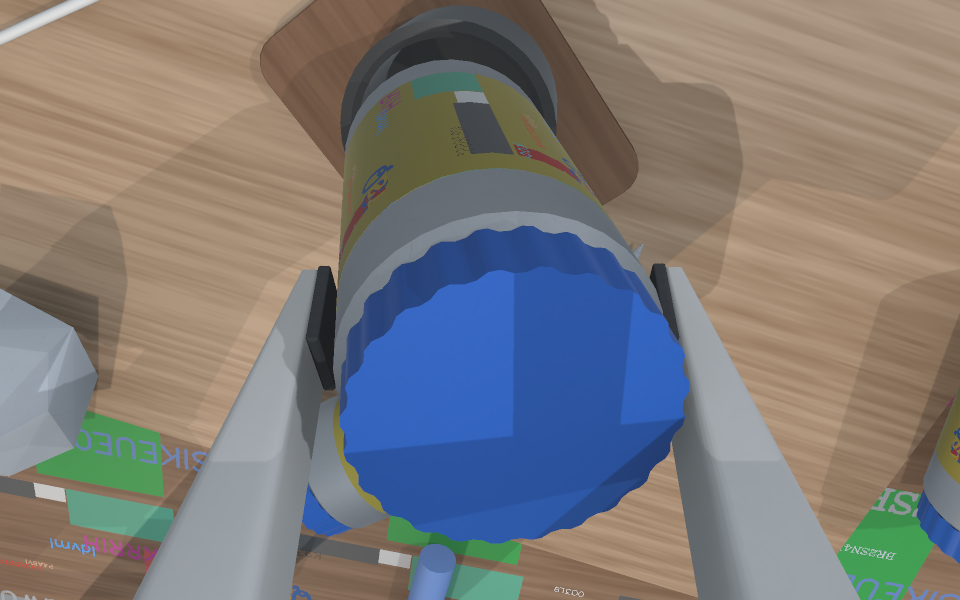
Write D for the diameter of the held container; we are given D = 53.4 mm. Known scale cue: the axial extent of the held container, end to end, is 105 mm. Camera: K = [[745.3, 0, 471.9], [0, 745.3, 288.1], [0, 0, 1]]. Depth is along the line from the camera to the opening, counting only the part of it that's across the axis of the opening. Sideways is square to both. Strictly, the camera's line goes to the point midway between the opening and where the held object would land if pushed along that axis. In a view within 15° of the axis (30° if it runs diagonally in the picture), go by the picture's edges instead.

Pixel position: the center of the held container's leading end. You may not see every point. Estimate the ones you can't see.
(447, 160)

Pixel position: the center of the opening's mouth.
(447, 133)

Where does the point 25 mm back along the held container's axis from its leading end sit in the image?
(457, 198)

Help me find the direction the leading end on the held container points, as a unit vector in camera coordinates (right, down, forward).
[-0.13, -0.50, 0.85]

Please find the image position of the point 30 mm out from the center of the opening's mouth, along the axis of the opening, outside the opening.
(431, 162)

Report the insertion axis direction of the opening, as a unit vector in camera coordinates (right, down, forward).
[0.11, -0.44, 0.89]

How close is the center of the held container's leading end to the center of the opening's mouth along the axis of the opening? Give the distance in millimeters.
29.6 mm

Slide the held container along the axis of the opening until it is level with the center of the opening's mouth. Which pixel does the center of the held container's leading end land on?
(460, 132)

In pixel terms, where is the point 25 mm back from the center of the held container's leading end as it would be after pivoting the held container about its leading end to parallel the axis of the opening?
(432, 191)

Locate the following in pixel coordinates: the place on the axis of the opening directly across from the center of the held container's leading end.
(431, 162)

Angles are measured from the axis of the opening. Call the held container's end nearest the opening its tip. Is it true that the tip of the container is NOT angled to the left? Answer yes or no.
no

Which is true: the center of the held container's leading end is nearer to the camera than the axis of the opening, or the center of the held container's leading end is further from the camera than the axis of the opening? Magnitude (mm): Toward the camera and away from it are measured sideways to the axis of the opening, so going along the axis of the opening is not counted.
2.5 mm nearer

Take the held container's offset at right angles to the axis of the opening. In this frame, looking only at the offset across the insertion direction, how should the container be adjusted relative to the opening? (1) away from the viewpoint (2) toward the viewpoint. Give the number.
1
